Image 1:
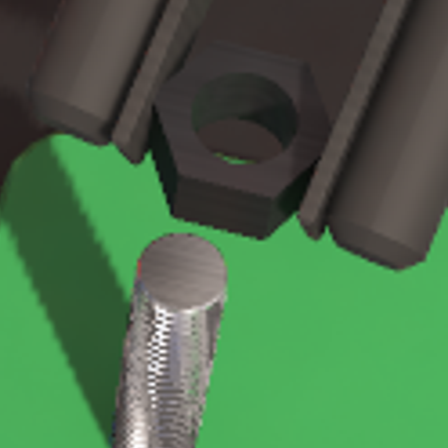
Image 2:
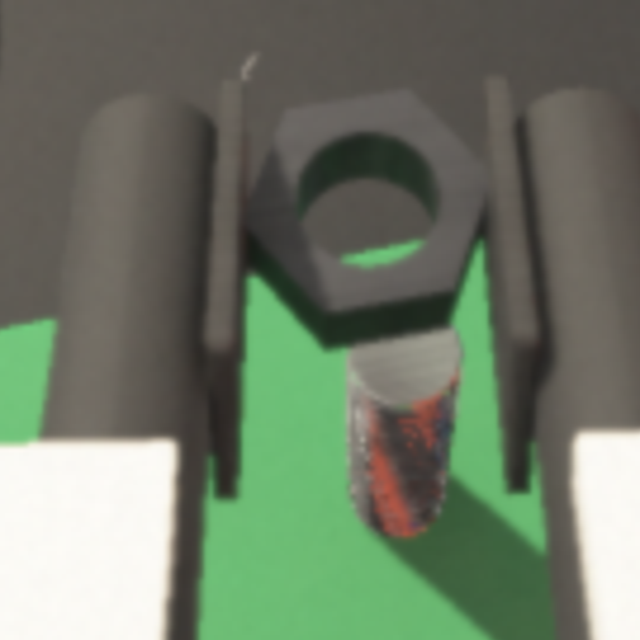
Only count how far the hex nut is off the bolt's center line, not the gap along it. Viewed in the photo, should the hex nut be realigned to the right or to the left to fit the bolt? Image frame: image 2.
Right
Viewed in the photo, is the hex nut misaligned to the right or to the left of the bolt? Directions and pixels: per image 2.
Left
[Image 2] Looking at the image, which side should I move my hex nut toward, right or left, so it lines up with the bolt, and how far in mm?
Right, 2.7 mm
